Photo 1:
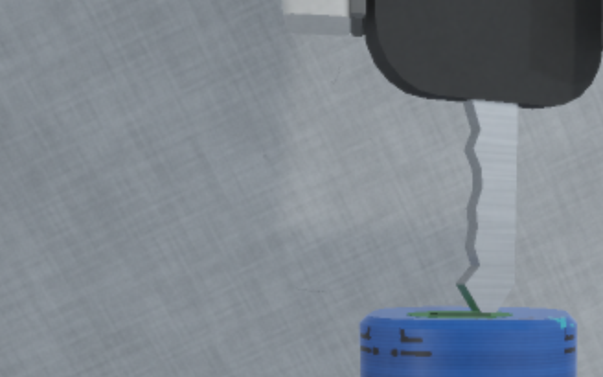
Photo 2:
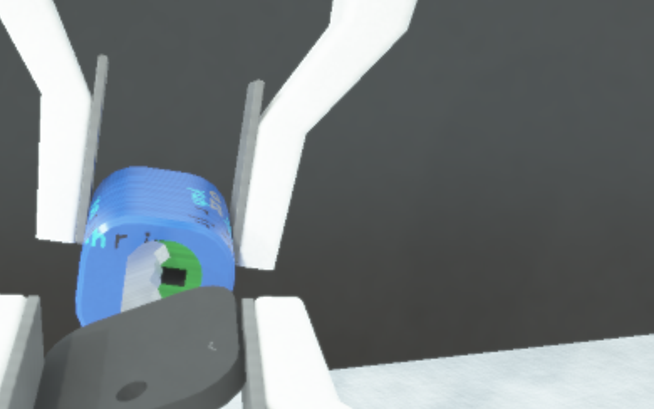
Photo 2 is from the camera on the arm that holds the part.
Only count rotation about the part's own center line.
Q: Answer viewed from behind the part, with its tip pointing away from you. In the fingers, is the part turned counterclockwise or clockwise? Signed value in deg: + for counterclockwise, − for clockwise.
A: 22
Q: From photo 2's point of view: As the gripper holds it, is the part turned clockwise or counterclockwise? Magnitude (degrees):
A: Counterclockwise, 22°
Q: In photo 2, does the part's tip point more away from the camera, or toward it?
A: Away
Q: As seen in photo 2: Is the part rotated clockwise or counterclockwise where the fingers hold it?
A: Counterclockwise
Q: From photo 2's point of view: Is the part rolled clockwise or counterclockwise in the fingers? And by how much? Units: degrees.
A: Counterclockwise, 22°
